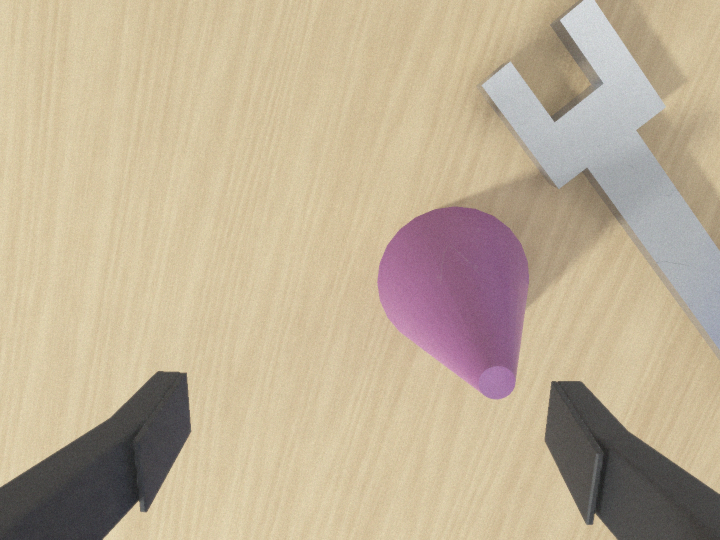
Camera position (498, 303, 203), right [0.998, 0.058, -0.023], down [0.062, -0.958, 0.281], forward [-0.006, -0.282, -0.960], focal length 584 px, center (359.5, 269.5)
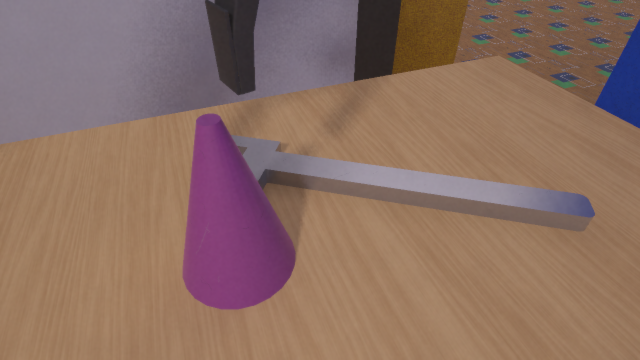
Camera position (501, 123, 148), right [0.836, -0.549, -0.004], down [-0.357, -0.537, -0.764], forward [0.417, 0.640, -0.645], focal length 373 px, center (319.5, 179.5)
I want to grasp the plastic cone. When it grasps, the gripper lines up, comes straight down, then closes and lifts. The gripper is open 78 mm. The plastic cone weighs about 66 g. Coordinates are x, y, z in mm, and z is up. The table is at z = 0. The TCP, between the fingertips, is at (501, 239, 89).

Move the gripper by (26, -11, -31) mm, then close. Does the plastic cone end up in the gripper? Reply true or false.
false

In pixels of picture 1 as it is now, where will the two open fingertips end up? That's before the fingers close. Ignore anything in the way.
(319, 389) and (605, 396)

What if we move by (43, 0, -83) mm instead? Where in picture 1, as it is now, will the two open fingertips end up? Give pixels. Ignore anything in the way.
(380, 293) and (601, 298)

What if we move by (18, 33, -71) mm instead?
(309, 204) and (555, 209)

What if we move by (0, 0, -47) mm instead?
(237, 323) and (502, 329)
